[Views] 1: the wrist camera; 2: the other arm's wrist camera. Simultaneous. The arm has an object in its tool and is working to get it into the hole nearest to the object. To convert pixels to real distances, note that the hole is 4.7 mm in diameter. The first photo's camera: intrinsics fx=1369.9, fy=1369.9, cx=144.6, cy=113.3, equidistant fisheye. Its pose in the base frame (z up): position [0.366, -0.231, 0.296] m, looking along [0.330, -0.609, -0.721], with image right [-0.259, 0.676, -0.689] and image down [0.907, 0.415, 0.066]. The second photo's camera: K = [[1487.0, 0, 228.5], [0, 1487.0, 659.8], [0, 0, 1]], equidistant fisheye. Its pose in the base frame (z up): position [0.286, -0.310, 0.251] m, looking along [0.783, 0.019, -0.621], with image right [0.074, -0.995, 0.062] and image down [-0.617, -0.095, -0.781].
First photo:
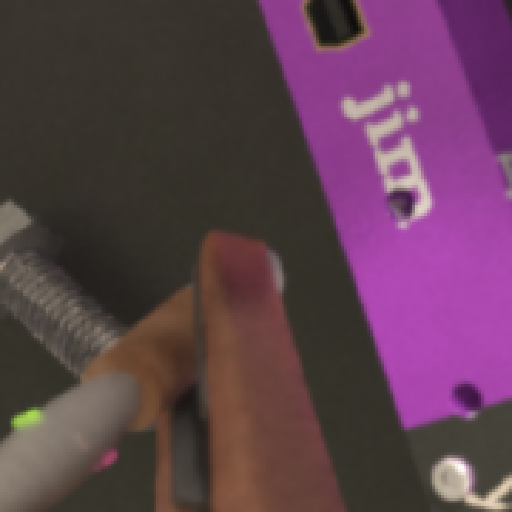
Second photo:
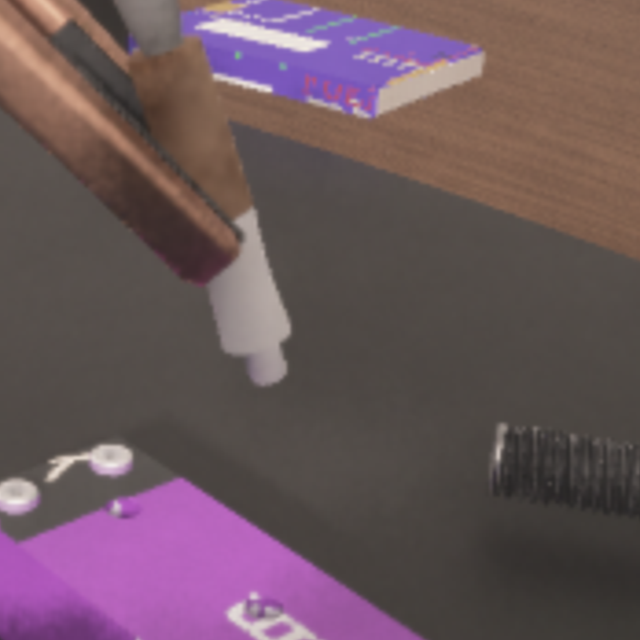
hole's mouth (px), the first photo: (400, 204)
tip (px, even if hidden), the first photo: (265, 264)
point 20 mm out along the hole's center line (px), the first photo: (308, 224)
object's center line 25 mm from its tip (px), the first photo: (178, 341)
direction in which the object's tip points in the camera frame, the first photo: [0.41, -0.20, 0.89]
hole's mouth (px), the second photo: (264, 608)
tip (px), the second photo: (269, 377)
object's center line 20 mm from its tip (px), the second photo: (216, 210)
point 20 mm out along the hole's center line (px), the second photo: (278, 461)
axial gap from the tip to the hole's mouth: 29 mm
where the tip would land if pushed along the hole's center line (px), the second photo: (250, 592)
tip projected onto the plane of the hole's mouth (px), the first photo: (403, 230)

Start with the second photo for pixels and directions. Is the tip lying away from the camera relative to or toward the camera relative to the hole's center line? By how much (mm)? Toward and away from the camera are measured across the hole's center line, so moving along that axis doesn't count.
away, 3 mm

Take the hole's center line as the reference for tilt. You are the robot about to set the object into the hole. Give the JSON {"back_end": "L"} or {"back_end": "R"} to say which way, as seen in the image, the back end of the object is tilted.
{"back_end": "L"}

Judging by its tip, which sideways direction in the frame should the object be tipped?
Left

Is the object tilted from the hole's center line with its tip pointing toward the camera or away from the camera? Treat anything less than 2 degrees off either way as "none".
none

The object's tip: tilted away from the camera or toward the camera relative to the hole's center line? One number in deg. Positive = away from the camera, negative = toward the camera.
0

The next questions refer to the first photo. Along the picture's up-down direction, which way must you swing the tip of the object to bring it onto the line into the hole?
Downward
